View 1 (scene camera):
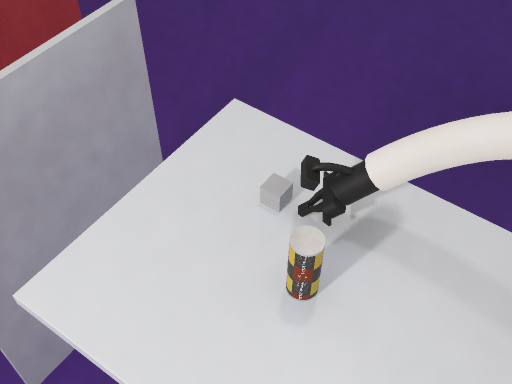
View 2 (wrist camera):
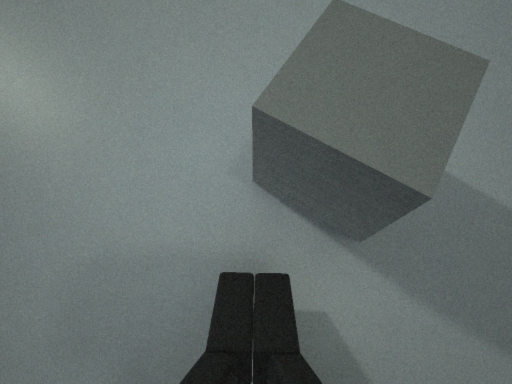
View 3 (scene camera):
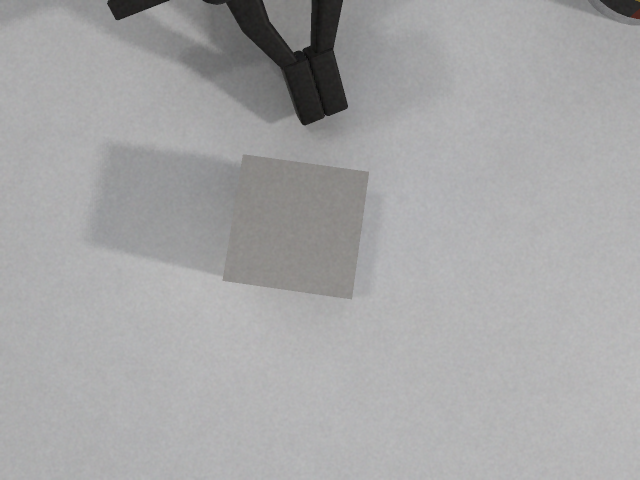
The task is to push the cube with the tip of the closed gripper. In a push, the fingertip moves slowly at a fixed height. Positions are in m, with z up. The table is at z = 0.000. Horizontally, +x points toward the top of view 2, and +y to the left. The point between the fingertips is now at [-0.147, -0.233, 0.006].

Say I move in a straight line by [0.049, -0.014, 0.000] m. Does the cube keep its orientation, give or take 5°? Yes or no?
No

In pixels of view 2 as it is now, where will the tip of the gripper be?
[292, 145]

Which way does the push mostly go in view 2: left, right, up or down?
up

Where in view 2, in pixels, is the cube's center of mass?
[348, 132]

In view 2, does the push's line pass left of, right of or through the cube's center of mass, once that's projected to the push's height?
Left of it
